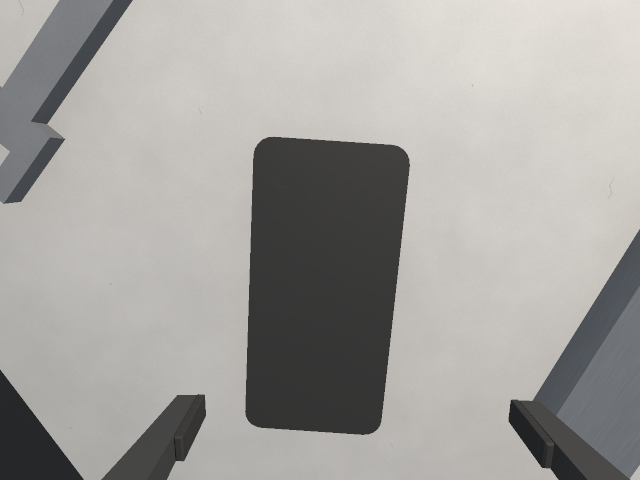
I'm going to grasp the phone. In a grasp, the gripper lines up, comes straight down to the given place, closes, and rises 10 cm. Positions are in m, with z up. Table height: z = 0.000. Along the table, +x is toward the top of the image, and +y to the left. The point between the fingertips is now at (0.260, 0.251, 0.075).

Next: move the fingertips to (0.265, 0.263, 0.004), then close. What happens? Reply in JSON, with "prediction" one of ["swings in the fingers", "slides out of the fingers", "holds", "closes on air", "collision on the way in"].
{"prediction": "holds"}

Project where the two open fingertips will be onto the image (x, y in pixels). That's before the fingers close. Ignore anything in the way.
(226, 302) and (412, 304)

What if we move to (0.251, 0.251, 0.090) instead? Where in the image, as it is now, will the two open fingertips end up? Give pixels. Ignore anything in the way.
(189, 470) and (533, 477)
